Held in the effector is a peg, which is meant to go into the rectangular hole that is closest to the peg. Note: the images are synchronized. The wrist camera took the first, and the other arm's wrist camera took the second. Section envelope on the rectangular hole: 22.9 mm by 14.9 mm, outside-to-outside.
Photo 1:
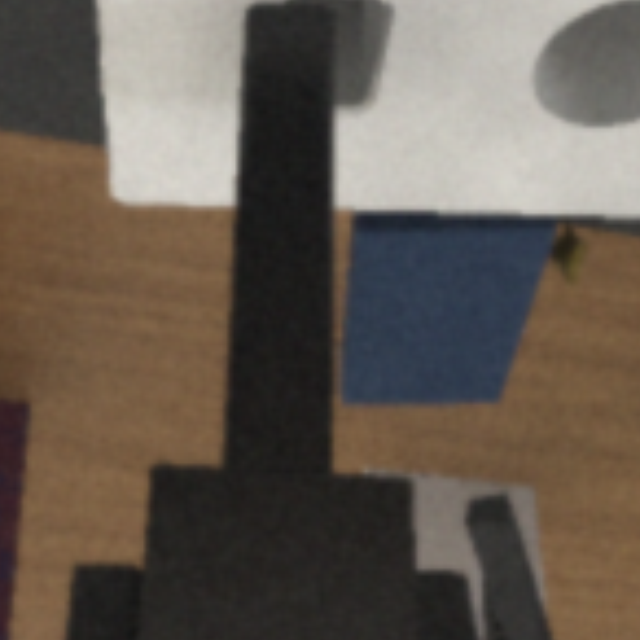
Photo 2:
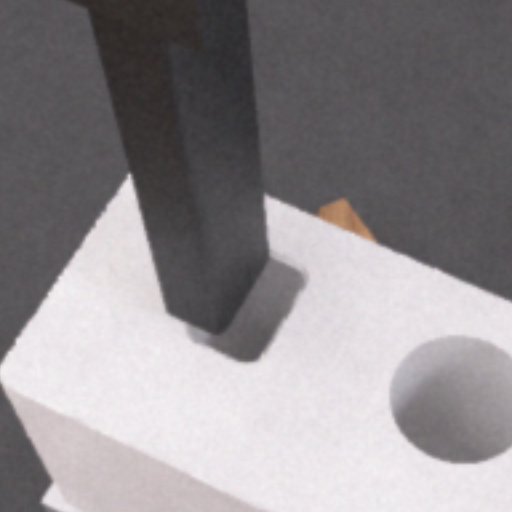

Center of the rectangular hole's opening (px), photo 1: (329, 57)
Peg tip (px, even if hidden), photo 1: (285, 54)
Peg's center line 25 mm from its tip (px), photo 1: (282, 185)
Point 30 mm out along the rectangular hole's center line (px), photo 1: (334, 216)
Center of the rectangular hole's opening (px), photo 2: (247, 301)
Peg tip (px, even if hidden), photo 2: (218, 284)
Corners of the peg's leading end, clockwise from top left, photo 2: (216, 234), (268, 256), (220, 335), (167, 312)
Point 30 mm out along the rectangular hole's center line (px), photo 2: (239, 203)
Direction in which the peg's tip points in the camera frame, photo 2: [0.02, 0.35, 0.94]
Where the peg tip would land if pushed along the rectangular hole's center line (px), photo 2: (218, 285)
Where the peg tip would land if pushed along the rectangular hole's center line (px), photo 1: (285, 53)

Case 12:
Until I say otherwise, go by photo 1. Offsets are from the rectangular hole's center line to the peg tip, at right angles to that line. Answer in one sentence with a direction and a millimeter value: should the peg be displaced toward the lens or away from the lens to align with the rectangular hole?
It should be displaced 1 mm away from the lens.

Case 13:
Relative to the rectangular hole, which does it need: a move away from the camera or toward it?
away

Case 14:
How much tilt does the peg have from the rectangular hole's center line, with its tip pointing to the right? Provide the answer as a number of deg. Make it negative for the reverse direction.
+2

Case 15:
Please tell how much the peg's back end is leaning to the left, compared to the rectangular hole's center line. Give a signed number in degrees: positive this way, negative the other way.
+2

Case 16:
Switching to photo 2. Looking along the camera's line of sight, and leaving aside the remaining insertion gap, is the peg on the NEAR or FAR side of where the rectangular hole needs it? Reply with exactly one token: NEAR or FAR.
FAR

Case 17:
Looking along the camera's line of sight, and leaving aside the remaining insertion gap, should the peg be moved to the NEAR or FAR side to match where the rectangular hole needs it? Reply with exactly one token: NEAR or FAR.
NEAR
